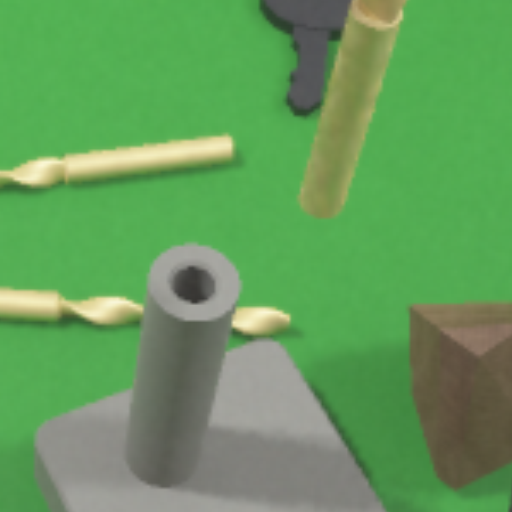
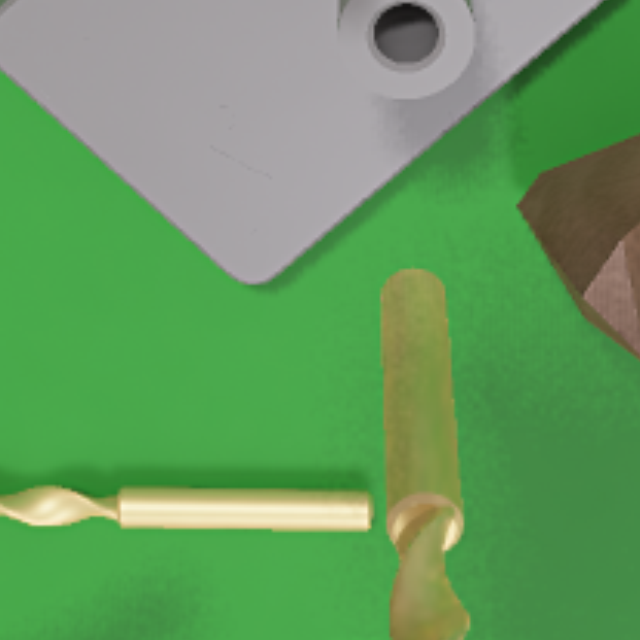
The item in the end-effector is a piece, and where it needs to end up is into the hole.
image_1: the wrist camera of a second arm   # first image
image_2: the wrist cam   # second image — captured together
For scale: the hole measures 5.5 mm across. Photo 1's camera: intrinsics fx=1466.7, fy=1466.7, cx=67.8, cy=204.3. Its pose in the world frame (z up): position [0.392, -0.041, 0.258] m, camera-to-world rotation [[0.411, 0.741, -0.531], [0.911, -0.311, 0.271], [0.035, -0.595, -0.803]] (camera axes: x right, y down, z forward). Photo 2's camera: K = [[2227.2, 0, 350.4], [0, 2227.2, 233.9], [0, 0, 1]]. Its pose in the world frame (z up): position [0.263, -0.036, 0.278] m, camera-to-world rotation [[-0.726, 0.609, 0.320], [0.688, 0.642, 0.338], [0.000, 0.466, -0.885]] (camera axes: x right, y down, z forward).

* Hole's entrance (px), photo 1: (194, 282)
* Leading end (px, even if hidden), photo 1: (320, 203)
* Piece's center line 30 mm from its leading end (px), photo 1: (375, 13)
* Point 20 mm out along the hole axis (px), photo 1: (212, 184)
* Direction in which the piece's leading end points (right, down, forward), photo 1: [-0.04, 0.60, 0.80]
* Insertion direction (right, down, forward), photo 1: [-0.04, 0.60, 0.80]
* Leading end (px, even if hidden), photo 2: (413, 293)
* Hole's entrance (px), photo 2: (406, 36)
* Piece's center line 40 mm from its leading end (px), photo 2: (429, 614)
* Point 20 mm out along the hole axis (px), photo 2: (412, 139)
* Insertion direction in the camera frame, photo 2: [0.00, -0.47, 0.88]
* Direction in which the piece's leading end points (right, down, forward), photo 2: [0.00, -0.47, 0.88]
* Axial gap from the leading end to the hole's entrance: 22 mm
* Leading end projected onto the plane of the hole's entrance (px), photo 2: (406, 167)
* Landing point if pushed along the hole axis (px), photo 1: (289, 310)
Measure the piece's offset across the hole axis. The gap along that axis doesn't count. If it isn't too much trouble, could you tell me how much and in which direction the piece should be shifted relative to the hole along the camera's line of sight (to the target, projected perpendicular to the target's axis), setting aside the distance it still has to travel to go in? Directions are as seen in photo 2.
12 mm toward the camera
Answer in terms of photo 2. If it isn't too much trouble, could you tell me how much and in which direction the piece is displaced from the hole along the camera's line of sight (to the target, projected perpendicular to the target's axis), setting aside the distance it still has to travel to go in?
12 mm away from the camera
